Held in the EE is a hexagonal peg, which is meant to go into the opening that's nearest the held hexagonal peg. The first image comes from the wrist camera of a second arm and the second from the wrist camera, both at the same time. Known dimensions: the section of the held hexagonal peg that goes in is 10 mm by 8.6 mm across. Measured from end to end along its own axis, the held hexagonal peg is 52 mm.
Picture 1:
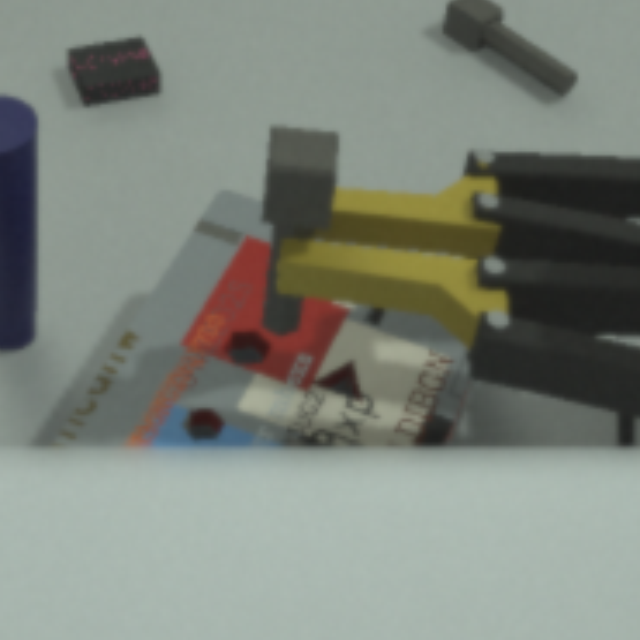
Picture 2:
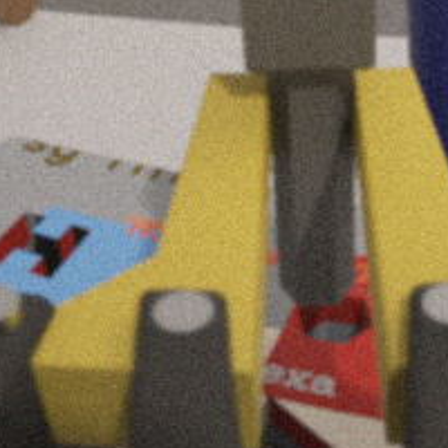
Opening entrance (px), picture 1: (247, 346)
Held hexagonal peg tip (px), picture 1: (280, 320)
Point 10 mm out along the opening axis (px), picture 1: (250, 318)
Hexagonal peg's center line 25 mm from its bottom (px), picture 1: (291, 243)
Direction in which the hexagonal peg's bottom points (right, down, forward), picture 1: [-0.03, 0.57, 0.82]
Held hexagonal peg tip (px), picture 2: (317, 284)
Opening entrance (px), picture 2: (334, 316)
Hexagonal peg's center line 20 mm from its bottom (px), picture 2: (313, 162)
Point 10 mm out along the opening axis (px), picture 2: (333, 266)
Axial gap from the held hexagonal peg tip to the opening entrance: 12.9 mm
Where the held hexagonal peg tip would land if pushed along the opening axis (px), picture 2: (319, 349)
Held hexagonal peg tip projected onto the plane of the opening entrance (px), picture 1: (275, 357)
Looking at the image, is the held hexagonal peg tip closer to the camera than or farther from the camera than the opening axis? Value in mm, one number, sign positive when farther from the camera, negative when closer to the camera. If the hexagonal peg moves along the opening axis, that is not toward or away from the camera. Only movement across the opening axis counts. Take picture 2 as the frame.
-7.0
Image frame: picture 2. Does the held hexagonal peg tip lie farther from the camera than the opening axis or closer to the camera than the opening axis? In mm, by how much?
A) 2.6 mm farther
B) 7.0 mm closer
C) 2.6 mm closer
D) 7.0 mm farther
B
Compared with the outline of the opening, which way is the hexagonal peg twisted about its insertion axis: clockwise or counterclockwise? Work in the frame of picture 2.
It's twisted counterclockwise.
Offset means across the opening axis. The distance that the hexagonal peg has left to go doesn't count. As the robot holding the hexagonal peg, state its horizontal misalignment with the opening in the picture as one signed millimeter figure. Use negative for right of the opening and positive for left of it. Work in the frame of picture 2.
+2.3 mm
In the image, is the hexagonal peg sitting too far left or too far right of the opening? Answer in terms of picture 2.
Left
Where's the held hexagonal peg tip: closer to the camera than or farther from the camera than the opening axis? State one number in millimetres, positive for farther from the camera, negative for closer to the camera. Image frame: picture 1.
-2.1
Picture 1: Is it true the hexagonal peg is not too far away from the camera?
Yes
